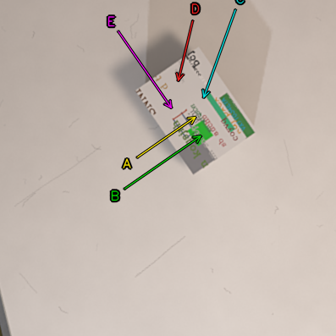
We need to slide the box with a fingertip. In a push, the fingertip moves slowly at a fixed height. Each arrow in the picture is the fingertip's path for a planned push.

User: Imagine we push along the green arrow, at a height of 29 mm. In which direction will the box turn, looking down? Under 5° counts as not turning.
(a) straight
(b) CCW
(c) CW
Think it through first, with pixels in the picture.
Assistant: The push goes from (124, 188) to (200, 136).
In the picture, it goes mostly right.
The center of mass is at (197, 113).
The push's line passes below the center of mass.
Pushing right, below the center of mass, turns it counterclockwise.
Answer: b
